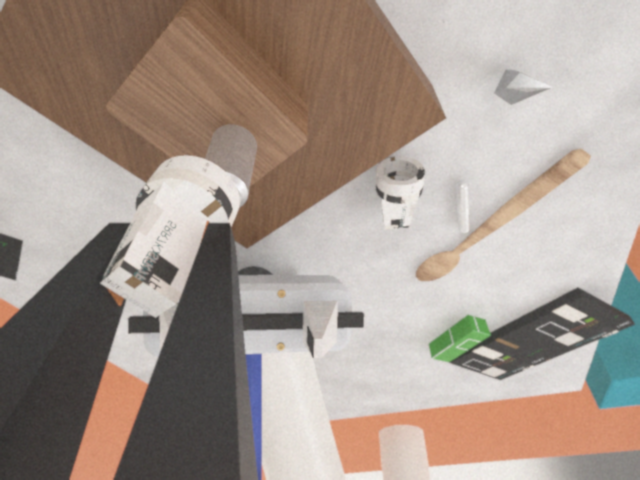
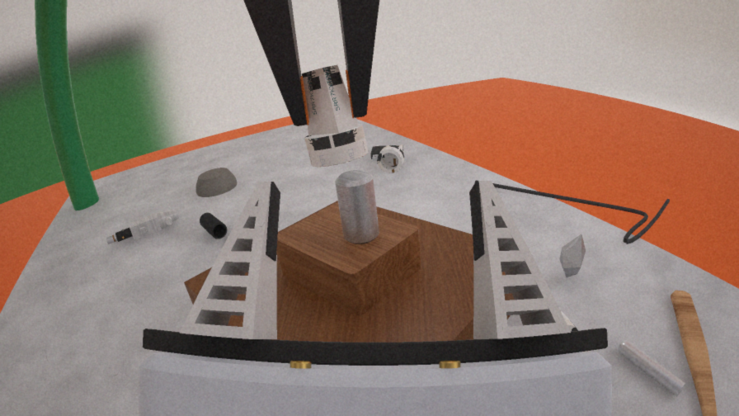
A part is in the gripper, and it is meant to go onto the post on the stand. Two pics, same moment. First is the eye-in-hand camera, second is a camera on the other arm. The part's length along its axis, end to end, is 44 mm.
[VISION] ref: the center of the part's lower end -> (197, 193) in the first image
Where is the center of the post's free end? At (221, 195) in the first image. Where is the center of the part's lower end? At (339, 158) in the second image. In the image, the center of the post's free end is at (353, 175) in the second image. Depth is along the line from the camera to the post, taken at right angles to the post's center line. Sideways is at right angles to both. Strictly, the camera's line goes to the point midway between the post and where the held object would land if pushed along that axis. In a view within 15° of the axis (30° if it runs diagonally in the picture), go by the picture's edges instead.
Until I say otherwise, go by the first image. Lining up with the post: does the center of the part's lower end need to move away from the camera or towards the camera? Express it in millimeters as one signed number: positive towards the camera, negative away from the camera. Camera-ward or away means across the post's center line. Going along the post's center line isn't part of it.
-4
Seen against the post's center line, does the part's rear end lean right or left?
Left
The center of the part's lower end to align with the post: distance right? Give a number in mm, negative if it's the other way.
8
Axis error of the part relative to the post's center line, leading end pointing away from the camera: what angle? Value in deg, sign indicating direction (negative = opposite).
5
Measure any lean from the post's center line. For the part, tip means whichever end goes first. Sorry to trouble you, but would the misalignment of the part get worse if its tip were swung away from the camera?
Yes
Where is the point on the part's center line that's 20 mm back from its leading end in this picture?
(175, 231)
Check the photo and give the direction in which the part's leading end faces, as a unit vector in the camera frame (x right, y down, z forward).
[0.08, -0.64, 0.76]
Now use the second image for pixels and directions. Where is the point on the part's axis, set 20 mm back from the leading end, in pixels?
(330, 118)
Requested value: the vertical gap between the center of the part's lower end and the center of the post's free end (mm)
7
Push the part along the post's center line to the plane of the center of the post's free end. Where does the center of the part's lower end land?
(341, 172)
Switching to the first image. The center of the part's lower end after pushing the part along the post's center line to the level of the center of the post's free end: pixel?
(201, 180)
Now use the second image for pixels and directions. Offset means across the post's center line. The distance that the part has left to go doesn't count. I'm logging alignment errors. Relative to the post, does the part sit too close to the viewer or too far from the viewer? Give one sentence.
It sits too far from the viewer.
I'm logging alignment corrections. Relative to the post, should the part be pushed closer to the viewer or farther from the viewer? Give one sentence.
It should be pushed closer to the viewer.
